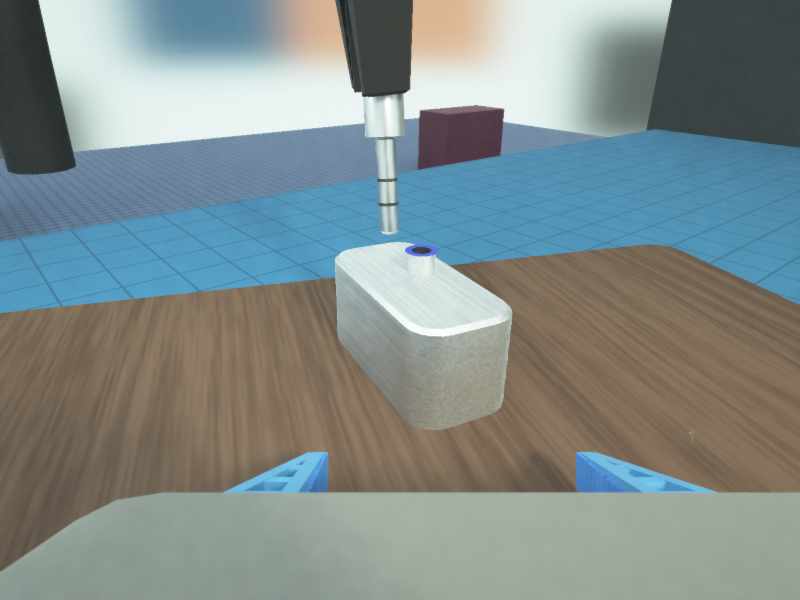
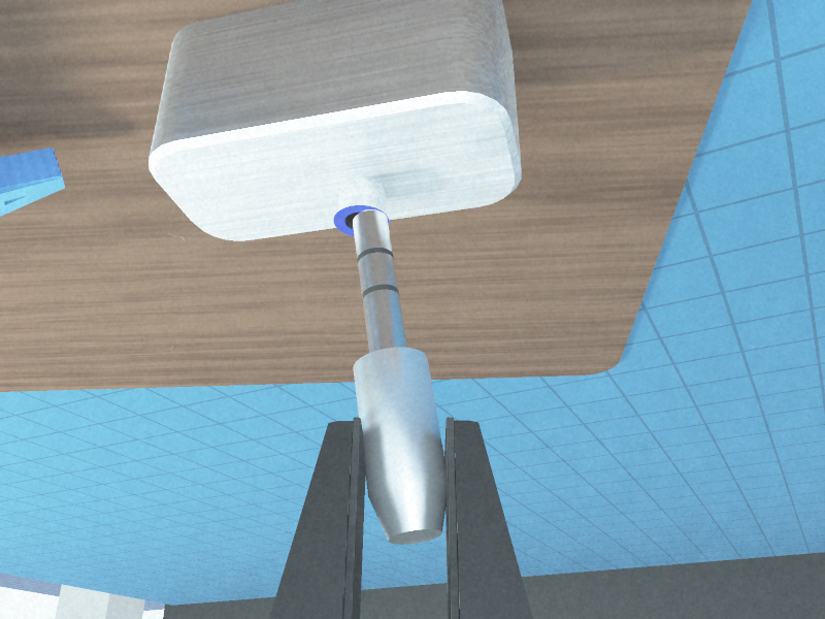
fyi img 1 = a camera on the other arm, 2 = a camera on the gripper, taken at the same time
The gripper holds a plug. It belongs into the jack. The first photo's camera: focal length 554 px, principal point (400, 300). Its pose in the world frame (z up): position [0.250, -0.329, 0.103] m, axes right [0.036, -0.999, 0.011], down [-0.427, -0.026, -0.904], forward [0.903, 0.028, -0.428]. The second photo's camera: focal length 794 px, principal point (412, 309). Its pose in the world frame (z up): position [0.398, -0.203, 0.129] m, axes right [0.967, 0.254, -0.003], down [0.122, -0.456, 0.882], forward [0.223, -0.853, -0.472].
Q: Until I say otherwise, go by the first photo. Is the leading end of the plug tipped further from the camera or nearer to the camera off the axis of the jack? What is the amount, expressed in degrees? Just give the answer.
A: Nearer, 7.8°

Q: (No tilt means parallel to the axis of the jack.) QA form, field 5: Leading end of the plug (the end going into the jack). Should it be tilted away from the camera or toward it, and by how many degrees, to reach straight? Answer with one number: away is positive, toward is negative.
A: 7.8°

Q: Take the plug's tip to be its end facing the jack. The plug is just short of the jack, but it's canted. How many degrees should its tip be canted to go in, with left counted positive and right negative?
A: +3.1°

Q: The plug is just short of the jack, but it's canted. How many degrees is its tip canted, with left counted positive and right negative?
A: -3.1°
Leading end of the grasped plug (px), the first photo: (389, 233)
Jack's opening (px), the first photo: (421, 250)
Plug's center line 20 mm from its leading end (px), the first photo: (386, 169)
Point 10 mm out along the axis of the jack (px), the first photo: (422, 221)
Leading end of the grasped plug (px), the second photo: (369, 216)
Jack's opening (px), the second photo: (361, 221)
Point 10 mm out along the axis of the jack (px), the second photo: (359, 265)
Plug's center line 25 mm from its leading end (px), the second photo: (386, 337)
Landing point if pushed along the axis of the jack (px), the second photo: (370, 190)
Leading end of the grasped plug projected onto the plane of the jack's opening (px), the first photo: (389, 250)
